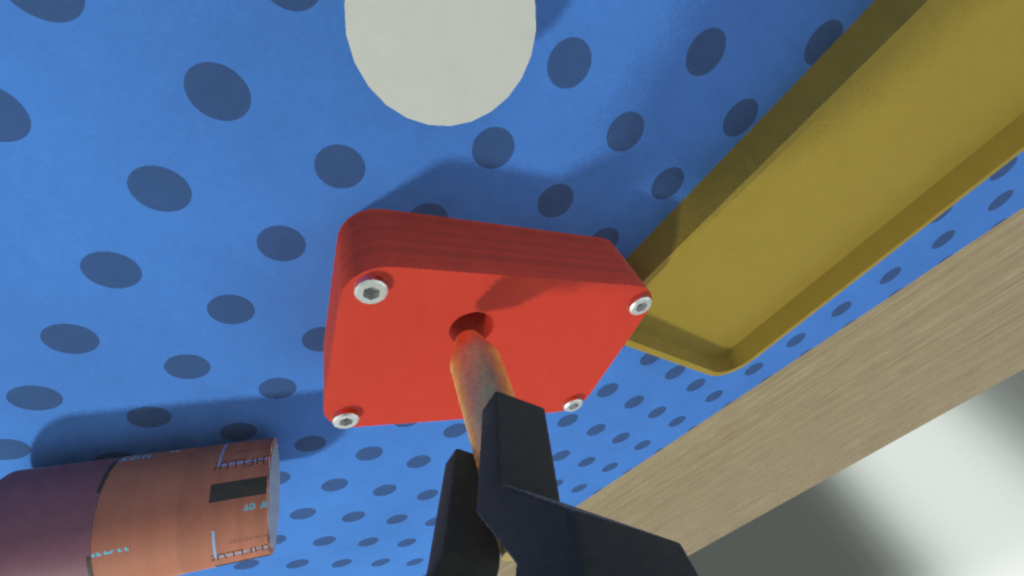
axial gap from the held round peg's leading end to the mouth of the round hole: 6.4 mm
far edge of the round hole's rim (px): (476, 342)
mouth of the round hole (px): (471, 328)

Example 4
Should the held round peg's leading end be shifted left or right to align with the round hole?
right

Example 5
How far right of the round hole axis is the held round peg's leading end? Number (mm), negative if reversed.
-1.6
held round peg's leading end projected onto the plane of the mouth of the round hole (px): (461, 317)

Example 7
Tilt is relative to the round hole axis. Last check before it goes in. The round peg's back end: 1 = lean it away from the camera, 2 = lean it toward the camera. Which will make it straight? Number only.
2

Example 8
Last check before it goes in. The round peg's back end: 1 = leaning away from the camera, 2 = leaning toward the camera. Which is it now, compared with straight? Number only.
1
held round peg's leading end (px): (467, 337)
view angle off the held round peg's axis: 53 degrees

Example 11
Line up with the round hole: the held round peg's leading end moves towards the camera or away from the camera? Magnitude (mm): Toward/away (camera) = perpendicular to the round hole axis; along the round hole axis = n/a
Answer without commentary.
5.1 mm away

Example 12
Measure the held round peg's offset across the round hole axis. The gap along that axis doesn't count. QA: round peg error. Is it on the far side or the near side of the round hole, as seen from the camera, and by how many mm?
Near side, 5.1 mm
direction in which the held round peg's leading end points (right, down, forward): [-0.31, -0.68, 0.66]
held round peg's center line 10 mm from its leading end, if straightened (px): (478, 373)
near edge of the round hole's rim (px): (467, 313)
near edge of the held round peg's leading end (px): (465, 330)
